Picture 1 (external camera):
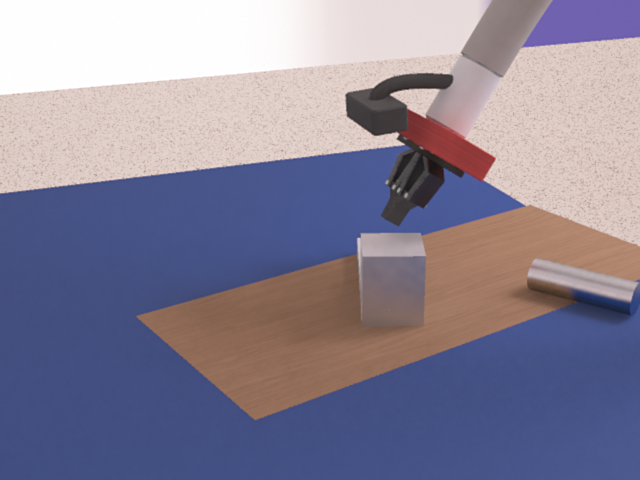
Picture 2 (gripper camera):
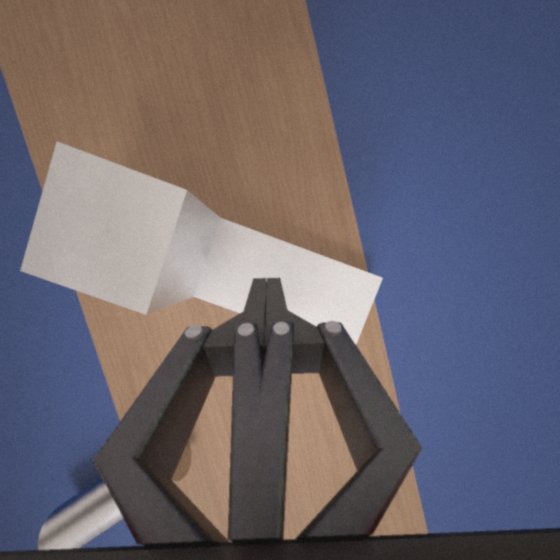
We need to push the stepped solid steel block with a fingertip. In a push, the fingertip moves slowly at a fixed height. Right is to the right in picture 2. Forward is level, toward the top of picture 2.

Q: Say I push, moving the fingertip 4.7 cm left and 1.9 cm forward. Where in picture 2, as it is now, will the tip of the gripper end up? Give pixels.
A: [156, 247]

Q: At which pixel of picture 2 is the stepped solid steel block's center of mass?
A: [205, 258]

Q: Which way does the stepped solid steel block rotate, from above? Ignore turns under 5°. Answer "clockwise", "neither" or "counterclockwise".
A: neither

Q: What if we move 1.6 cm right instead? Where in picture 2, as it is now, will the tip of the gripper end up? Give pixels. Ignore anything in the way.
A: [305, 292]

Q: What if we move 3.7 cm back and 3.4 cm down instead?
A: [270, 345]

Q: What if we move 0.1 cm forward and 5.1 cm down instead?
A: [271, 281]

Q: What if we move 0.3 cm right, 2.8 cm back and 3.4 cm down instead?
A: [275, 330]

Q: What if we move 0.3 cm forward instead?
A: [267, 286]
